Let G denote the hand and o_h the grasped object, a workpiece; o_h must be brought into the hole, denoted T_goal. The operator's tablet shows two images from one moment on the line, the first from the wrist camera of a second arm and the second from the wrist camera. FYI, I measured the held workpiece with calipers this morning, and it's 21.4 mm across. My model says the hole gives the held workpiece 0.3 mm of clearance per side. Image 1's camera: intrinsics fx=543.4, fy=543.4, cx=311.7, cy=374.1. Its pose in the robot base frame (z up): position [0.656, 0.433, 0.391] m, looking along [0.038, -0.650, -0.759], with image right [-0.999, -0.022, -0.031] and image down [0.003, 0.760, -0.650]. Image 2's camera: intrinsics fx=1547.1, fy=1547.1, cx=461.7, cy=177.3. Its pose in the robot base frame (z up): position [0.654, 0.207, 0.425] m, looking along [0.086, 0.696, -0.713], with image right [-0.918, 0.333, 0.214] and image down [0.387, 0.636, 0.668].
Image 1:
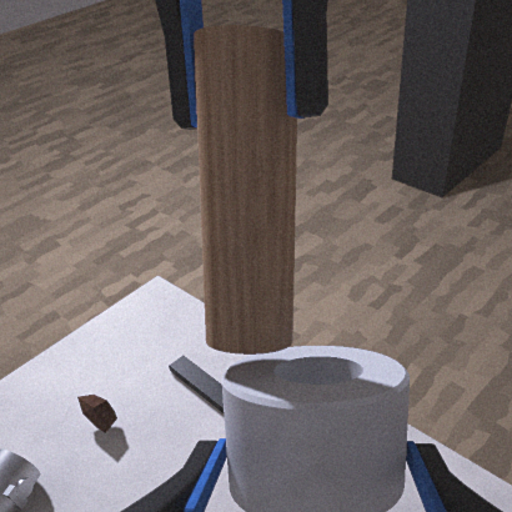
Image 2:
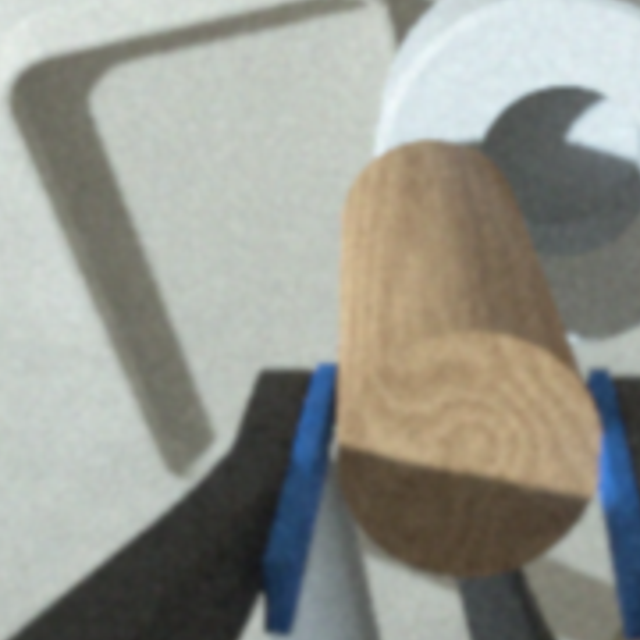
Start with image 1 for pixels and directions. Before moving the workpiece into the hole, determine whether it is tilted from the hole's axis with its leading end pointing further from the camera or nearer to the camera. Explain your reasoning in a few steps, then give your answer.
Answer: If it were straight, the workpiece would be seen about 75° from end-on
It's seen about 73° from end-on
Its back end leans 75 - 73 = 2° nearer to the camera, so its leading end points further from the camera
So: Further
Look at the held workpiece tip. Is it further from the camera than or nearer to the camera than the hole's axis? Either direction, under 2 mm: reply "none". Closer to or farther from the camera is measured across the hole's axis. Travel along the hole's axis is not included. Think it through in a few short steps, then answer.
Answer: Image 1: leading end at (249, 340), hole at (318, 369)
Image 2: leading end at (430, 224), hole at (563, 171)
Let g be the gap along the axis, d the offset away from image 1's camera, and s the offset to the right in image 1
s ≈ -16.8 mm
In image 1 it looks 7.2 mm out along the axis: 0.95 g + 0.31 d + 0.02 s = 7.2
In image 2 it looks 1.1 mm out along the axis: 0.26 g - 0.95 d - 0.17 s = 1.1
Solving: g = 6.7 mm, d = 3.7 mm
So: Further
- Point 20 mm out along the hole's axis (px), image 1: (317, 288)
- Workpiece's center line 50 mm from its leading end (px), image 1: (247, 118)
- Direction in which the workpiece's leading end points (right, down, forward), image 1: [-0.03, 0.94, 0.35]
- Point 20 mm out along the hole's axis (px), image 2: (577, 216)
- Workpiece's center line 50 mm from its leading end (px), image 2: (458, 385)
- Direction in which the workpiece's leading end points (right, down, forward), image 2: [-0.07, -0.26, 0.96]
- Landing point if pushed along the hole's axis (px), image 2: (430, 209)
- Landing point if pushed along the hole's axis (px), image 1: (251, 366)
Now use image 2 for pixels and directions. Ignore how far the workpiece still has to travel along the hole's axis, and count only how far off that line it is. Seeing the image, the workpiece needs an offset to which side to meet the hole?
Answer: The right
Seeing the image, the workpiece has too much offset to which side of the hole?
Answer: The left
